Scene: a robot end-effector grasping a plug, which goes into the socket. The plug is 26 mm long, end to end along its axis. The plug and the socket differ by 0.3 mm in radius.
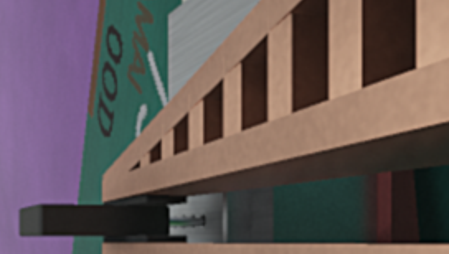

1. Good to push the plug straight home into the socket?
Yes. It's lined up and straight, so push it straight in.
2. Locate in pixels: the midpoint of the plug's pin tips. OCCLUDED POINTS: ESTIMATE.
(187, 222)
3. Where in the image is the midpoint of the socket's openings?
(188, 221)
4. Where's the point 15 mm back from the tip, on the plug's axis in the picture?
(100, 221)
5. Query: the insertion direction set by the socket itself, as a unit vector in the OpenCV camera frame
[0.93, 0.00, 0.37]
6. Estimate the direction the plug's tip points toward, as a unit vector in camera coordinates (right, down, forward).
[0.93, 0.00, 0.37]
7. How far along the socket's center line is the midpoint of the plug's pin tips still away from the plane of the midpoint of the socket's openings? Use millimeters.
0 mm
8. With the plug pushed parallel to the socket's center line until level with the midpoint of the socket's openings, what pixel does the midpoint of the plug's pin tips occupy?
(188, 222)
